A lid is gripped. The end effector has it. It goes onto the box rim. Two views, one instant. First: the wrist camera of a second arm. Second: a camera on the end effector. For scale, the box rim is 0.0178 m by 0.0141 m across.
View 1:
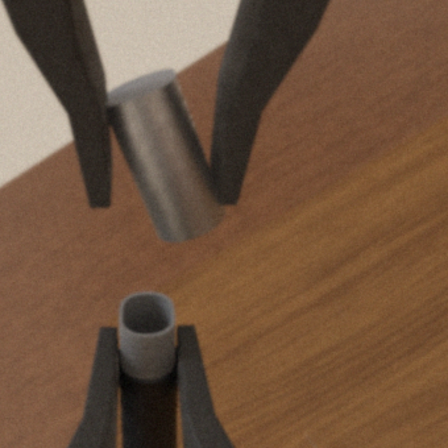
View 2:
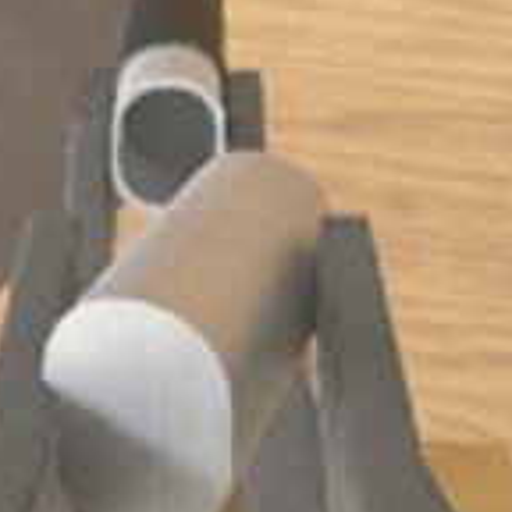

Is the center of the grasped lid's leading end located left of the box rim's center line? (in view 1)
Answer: no

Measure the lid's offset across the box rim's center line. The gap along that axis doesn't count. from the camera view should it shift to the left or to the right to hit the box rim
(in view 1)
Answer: to the left

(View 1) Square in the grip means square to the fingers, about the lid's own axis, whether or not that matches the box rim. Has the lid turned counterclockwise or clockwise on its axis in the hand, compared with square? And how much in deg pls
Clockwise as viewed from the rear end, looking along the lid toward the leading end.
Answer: 0°

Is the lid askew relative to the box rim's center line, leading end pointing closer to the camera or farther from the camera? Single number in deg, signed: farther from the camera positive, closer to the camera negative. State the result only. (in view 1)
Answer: 1

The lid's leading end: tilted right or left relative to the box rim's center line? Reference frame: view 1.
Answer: right

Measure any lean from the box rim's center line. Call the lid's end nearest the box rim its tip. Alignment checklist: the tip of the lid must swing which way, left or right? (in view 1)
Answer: left
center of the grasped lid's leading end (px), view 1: (190, 217)
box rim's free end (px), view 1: (146, 312)
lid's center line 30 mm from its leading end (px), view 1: (144, 102)
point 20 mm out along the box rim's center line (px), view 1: (145, 244)
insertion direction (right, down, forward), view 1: [0.02, 0.94, 0.35]
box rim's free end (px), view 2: (167, 146)
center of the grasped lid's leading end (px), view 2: (260, 243)
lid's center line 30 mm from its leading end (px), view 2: (151, 396)
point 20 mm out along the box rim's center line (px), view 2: (161, 216)
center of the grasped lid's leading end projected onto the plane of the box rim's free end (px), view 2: (252, 145)
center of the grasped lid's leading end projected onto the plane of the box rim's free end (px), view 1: (188, 311)

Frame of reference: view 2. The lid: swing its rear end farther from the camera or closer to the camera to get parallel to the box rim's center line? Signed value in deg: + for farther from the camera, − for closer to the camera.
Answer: 0

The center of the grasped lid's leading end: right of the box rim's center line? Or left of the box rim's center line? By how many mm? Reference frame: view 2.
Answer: right, 10.7 mm

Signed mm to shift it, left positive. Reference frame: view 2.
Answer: 10.7 mm

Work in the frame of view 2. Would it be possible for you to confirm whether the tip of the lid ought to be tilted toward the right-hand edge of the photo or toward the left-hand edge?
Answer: It ought to be tilted toward the left-hand edge.
